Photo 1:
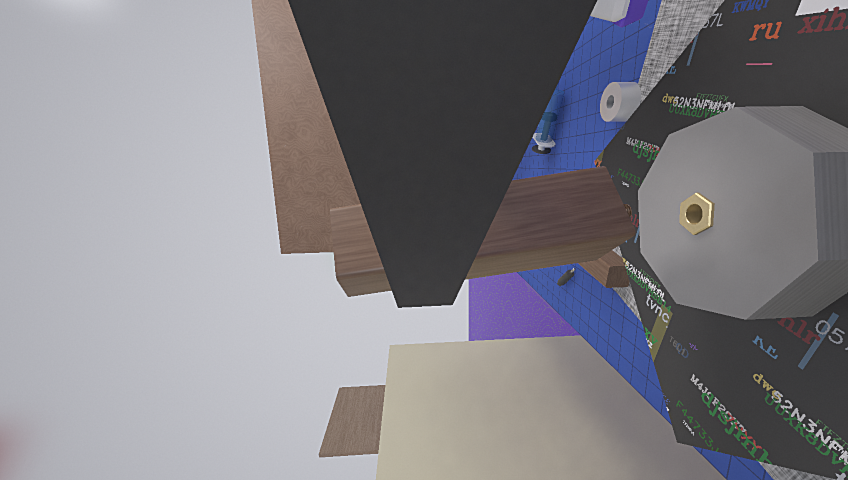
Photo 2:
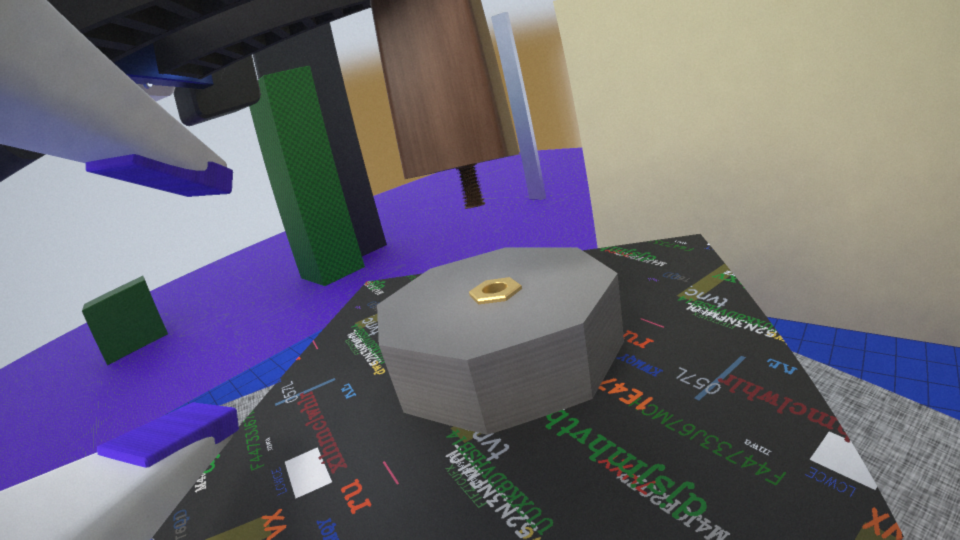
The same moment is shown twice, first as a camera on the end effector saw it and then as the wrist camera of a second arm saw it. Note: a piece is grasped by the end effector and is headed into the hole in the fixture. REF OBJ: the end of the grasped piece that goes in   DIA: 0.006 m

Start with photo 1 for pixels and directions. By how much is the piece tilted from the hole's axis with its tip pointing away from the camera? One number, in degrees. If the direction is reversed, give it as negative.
5
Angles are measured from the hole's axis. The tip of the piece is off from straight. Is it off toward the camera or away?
away
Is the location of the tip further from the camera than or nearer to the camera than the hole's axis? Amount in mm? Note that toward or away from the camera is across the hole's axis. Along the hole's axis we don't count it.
1.0 mm further
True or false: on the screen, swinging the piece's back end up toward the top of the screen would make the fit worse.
False
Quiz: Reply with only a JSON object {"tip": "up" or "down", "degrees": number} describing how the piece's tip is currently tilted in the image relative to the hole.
{"tip": "up", "degrees": 6}
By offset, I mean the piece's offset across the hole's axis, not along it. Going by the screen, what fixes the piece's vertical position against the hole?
Bring it lower
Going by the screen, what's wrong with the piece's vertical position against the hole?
It's high
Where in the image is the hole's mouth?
x=693, y=214
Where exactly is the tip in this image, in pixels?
x=626, y=211
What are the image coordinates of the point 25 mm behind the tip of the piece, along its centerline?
x=563, y=220
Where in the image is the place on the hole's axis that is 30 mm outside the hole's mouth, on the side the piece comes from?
x=614, y=216
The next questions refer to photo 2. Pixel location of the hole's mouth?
x=494, y=287
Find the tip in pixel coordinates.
x=475, y=206
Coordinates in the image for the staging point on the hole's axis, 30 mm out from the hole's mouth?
x=471, y=186
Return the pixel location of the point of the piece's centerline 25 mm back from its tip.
x=454, y=115
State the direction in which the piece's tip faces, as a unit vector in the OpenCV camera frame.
[0.21, 0.95, 0.21]
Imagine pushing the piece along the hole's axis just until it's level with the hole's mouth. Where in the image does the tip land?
x=494, y=290
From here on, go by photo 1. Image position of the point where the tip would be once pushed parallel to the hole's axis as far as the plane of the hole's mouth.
x=691, y=209
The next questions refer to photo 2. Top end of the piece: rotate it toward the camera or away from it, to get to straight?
Toward
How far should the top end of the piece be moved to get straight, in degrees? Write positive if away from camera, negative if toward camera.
-8°
